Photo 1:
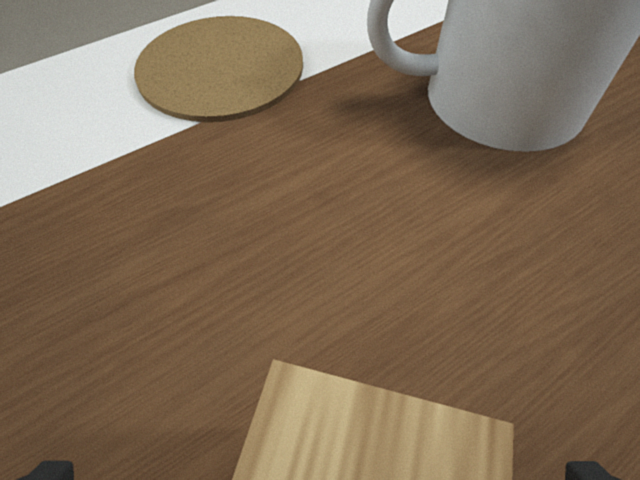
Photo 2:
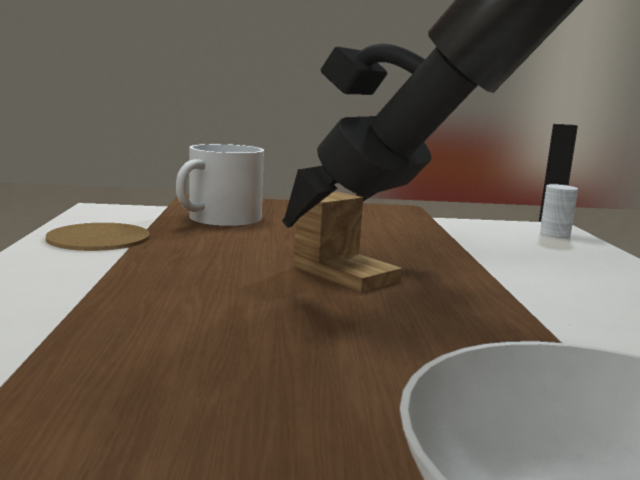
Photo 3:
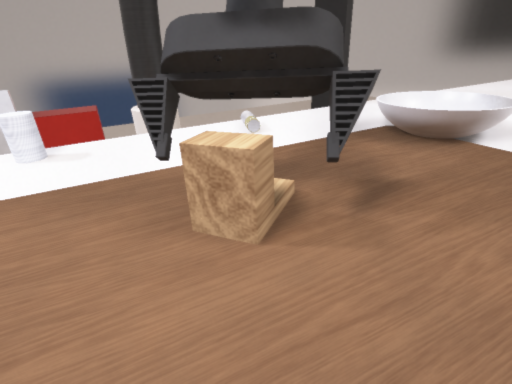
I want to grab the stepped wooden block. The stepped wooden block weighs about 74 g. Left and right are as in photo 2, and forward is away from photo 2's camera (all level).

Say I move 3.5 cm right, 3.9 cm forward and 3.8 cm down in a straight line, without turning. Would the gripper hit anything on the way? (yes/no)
yes
